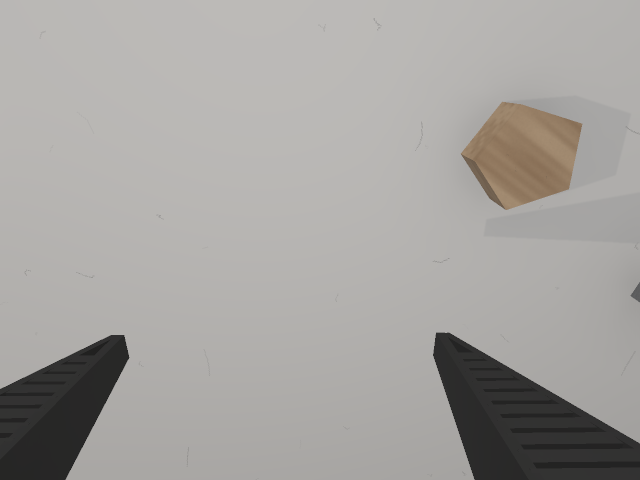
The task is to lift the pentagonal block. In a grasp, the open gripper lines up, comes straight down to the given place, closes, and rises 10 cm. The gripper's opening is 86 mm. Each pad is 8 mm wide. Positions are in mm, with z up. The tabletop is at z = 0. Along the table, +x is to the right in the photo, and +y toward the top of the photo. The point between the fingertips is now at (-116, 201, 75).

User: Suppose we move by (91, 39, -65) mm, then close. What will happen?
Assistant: It's held firmly, and lifts cleanly.
